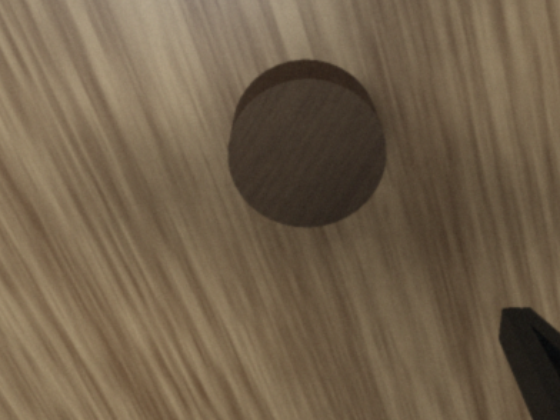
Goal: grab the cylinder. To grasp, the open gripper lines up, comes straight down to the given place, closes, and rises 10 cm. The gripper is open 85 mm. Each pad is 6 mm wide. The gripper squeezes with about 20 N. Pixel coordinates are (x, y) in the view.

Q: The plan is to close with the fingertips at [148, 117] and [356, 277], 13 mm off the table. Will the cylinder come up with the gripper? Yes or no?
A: No
